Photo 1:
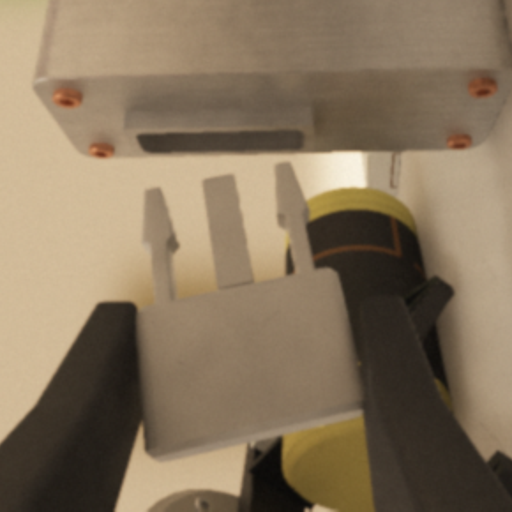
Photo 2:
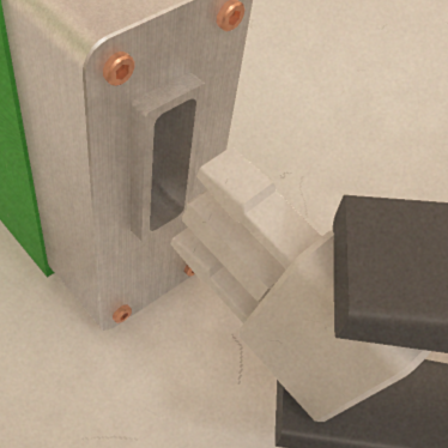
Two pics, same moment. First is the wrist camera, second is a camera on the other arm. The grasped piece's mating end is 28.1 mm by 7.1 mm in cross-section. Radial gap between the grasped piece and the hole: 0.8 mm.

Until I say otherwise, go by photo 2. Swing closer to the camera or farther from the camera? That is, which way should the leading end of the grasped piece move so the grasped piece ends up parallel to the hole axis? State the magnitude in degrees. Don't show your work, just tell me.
farther, 11°

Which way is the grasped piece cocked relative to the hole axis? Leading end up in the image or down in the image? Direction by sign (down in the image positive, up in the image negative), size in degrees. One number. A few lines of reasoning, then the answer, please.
Leading end at (198, 199)
30 mm back along its center line: (326, 333)
If it were straight, that would be at (330, 324)
The difference has a component of 9.9 px down in the image
At about 6.62 px/mm, that's 9.9 / 6.62 = 1.5 mm
Its back end leans asin(1.5 / 30) = 3° that way, so its leading end points up in the image
=> -3

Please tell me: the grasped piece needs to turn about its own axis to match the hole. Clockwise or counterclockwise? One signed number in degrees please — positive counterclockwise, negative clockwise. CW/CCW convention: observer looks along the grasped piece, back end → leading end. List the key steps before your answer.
Across its leading end, its midline runs from (183, 210) to (213, 189)
Matched to the hole, that would run from (183, 210) to (213, 189)
So it's rolled about 0°
=> 0
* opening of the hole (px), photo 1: (221, 142)
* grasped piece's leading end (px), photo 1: (220, 183)
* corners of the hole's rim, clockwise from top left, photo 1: (133, 133), (303, 129), (304, 149), (144, 153)
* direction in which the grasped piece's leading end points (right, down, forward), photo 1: [-0.20, -0.82, 0.53]
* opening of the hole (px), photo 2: (171, 171)
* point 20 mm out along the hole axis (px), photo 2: (249, 245)
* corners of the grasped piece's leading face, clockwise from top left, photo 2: (199, 167), (233, 145), (197, 225), (170, 245)
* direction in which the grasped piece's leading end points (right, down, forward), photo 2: [-0.64, -0.72, 0.26]
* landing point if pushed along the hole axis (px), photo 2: (169, 172)
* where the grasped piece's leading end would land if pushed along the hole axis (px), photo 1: (221, 142)

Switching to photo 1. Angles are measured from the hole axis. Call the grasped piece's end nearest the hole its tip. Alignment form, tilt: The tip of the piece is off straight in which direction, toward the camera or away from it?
The tip is off straight by 5° away from the camera.

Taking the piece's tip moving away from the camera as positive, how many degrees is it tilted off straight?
5°

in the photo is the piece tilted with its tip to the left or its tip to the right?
left

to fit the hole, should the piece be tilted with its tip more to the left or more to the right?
right
